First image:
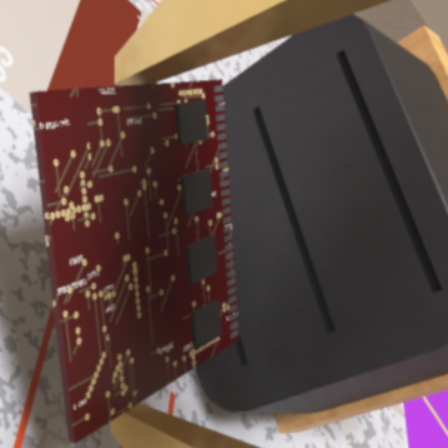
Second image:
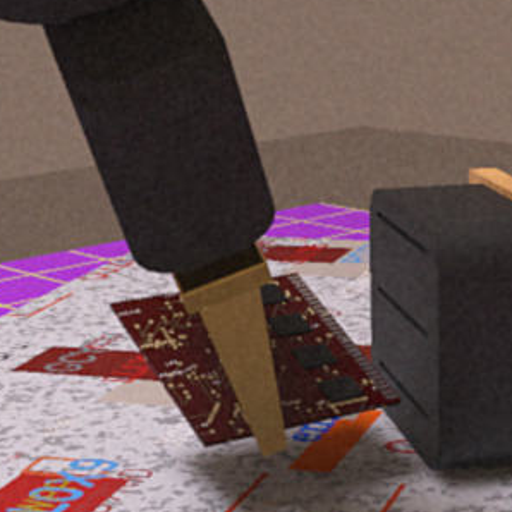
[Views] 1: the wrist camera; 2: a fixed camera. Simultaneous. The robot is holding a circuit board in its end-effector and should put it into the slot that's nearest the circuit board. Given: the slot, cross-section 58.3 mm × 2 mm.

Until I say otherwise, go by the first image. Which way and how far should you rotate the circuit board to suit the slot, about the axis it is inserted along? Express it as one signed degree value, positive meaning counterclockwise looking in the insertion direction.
+27°

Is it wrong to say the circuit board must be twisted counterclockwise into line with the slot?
No

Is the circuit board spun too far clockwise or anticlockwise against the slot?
clockwise

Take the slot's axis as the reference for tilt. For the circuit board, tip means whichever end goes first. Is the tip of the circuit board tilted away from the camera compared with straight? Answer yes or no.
yes

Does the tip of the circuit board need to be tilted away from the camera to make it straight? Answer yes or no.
no

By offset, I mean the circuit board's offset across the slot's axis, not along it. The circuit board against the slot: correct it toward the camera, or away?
toward the camera

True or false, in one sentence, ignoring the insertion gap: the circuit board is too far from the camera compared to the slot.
True, it is too far from the camera.

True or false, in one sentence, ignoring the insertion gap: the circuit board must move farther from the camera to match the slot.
False, it must not move farther from the camera.

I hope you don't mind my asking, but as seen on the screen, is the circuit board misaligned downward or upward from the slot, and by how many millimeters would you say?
Downward, 4.3 mm

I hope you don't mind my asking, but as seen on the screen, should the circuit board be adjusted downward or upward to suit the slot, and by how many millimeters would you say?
Upward, 4.3 mm

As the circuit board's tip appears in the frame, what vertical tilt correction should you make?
Tip tilted down

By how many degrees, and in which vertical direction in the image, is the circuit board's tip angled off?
16° up

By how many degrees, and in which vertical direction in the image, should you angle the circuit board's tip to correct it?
16° down
